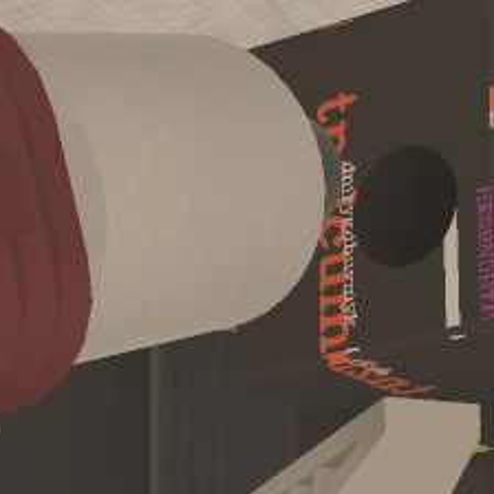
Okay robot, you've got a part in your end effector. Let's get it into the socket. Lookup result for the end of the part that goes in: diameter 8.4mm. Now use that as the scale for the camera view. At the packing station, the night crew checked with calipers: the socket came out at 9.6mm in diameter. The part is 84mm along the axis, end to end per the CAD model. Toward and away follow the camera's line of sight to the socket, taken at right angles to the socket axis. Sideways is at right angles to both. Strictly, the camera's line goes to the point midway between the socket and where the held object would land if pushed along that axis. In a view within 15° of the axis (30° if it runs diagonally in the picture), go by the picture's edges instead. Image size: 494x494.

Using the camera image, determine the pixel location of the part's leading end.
[291, 172]

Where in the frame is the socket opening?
[404, 206]

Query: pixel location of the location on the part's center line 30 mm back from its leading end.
[41, 201]

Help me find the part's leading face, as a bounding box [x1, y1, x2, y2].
[241, 114, 342, 229]

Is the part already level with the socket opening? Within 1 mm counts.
no

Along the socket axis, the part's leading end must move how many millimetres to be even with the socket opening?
12.2 mm

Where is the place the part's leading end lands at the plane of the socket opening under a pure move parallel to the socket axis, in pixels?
[393, 224]

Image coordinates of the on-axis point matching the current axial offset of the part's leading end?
[302, 153]

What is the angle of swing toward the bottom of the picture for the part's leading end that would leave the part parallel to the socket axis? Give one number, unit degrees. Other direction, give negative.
15

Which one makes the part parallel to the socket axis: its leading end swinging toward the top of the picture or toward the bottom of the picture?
down

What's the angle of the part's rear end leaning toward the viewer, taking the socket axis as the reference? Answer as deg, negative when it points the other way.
19

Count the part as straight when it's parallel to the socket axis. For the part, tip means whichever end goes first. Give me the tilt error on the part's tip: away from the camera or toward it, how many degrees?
Away from the camera, 19°

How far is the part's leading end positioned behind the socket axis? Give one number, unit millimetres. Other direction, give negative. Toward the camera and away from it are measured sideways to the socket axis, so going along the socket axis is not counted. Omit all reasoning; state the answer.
0.1
